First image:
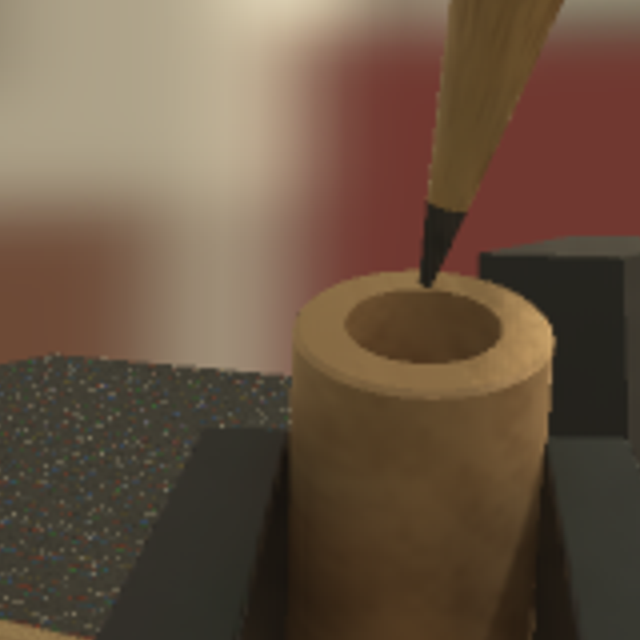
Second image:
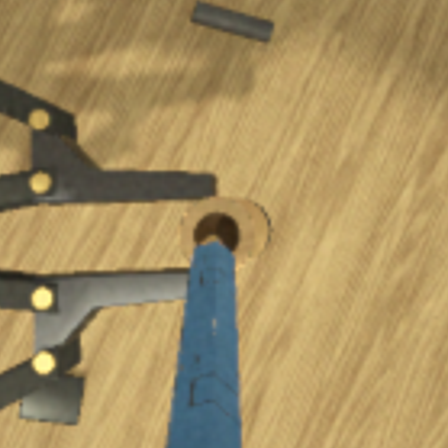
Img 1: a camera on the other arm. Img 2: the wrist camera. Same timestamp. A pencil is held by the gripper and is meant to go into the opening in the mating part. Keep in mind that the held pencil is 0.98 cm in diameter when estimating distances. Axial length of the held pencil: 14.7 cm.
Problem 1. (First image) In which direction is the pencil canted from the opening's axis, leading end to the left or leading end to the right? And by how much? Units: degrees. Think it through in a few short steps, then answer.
Leading end at [425, 285]
10 mm back along its center line: [463, 146]
If it were straight, that would be at [432, 146]
The difference has a component of 31.7 px to the right
At about 14.76 px/mm, that's 31.7 / 14.76 = 2.1 mm
Its back end leans asin(2.1 / 10) = 12° that way, so its leading end points to the left
Final answer: 12° left

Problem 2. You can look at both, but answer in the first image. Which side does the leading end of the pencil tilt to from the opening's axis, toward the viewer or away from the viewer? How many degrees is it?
6° toward

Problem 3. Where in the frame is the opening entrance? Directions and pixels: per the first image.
[423, 324]

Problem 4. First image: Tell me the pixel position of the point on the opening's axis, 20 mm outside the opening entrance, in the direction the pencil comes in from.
[437, 45]

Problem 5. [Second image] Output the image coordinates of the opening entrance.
[216, 235]

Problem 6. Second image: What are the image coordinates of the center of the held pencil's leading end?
[213, 235]

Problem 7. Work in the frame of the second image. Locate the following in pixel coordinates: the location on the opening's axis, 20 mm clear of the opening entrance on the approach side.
[205, 238]

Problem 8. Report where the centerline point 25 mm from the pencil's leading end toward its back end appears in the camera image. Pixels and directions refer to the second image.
[211, 265]

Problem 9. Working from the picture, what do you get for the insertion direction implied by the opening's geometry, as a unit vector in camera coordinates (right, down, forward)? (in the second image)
[0.08, 0.05, 1.00]

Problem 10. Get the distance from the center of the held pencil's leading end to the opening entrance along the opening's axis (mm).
3.1

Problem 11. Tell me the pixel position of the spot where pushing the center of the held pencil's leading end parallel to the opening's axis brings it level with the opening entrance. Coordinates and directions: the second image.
[215, 235]

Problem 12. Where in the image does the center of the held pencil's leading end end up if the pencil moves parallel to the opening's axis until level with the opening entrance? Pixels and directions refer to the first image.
[423, 326]
